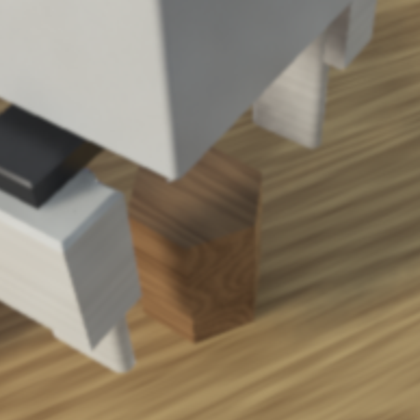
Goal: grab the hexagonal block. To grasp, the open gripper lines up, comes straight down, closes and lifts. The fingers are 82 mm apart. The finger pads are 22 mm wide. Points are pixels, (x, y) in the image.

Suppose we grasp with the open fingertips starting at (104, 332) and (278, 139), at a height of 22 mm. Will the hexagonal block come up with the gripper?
Yes.
